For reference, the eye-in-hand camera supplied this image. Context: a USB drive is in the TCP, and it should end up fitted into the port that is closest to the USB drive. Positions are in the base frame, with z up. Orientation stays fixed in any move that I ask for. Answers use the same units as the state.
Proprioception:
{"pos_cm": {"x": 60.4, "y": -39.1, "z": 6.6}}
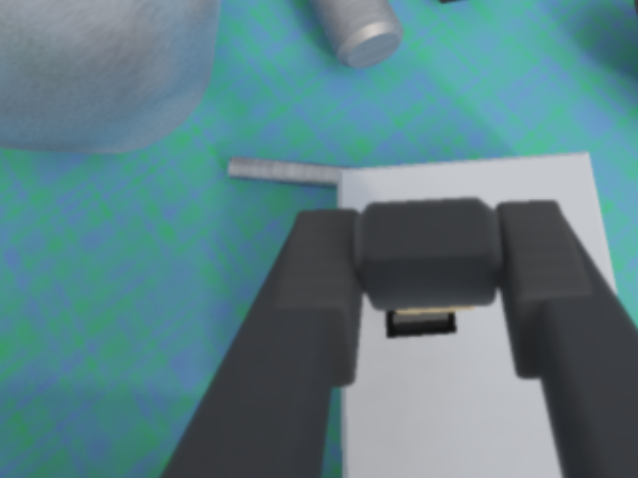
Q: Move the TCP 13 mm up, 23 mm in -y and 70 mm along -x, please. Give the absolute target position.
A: {"x": 53.4, "y": -41.4, "z": 7.9}
